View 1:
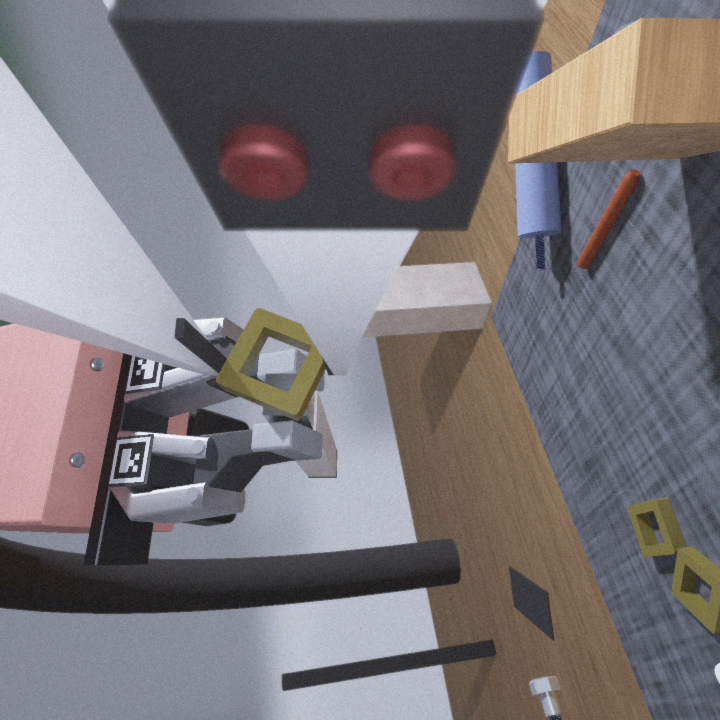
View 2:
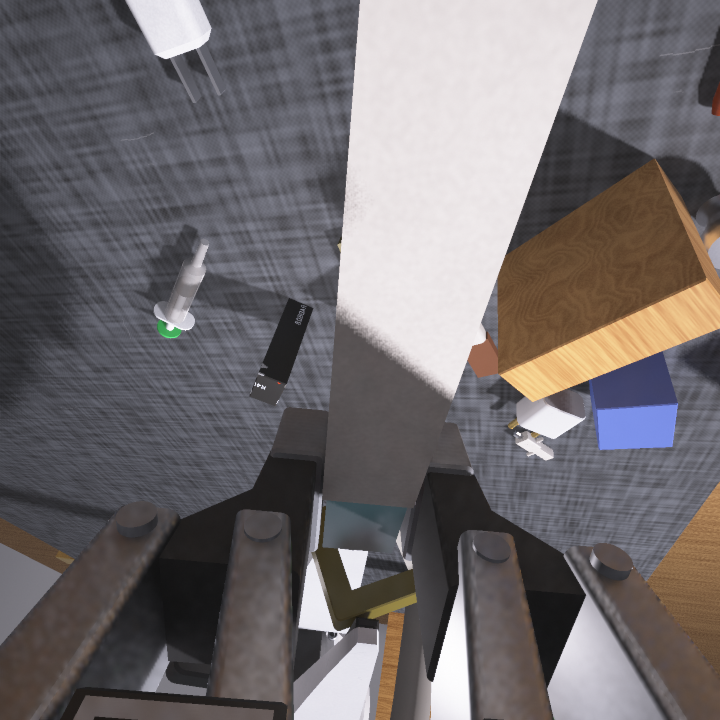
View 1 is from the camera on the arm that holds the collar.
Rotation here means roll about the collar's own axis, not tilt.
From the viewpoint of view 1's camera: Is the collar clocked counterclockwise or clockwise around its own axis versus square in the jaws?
clockwise

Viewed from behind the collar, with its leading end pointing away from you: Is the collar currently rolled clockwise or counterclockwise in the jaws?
clockwise
